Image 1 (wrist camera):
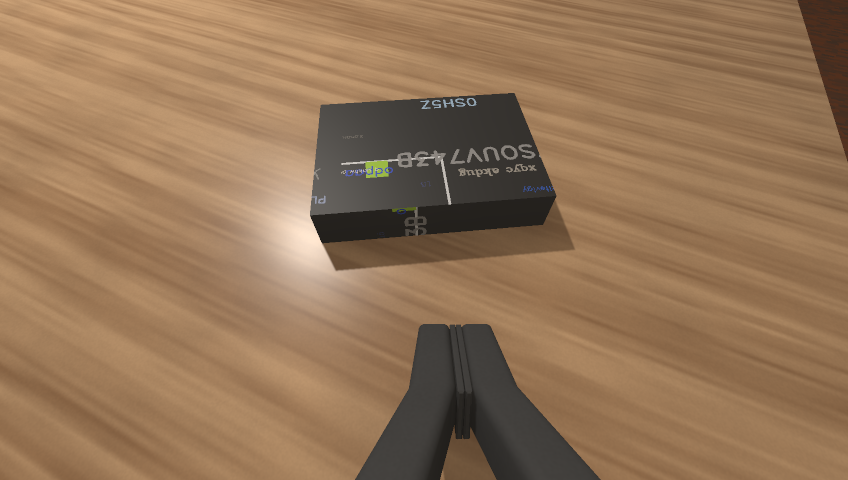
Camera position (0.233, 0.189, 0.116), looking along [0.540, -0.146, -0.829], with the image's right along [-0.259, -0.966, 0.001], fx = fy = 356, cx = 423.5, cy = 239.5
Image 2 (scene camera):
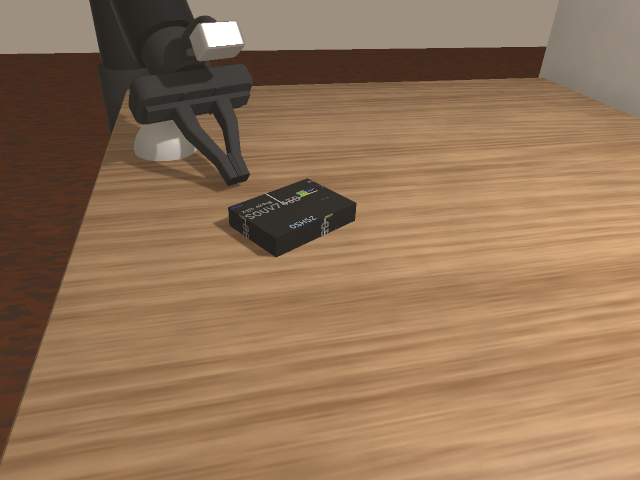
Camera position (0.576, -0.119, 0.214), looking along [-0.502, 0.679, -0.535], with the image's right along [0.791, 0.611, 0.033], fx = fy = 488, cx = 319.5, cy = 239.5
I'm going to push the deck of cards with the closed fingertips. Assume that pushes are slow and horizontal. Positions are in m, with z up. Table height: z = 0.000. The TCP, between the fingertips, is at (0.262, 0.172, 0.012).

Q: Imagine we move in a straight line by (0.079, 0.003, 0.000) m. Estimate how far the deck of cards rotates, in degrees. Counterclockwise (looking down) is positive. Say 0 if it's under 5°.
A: -21
